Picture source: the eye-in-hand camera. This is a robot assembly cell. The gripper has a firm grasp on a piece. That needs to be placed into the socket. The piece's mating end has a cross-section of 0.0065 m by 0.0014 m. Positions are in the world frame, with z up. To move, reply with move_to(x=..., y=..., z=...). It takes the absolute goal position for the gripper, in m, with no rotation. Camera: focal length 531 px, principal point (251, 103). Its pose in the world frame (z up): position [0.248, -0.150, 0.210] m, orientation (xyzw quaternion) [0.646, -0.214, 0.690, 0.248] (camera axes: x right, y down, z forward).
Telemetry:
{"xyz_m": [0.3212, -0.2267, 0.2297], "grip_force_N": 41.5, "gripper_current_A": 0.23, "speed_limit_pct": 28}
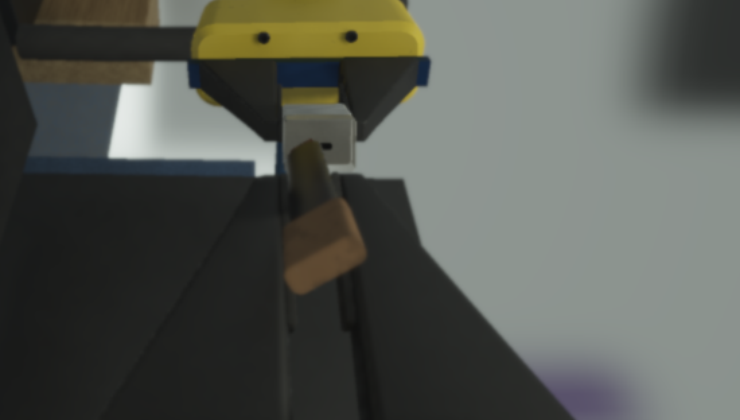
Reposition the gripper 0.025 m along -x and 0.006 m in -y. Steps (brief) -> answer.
Now at [0.3212, -0.2267, 0.2297]
Move by [-0.0250, -0.0060, 0.0000]
x: 0.3212 - 0.0250 = 0.2962
y: -0.2267 - 0.0060 = -0.2327
z: 0.2297 + 0.0000 = 0.2297
Final answer: move_to(x=0.2962, y=-0.2327, z=0.2297)
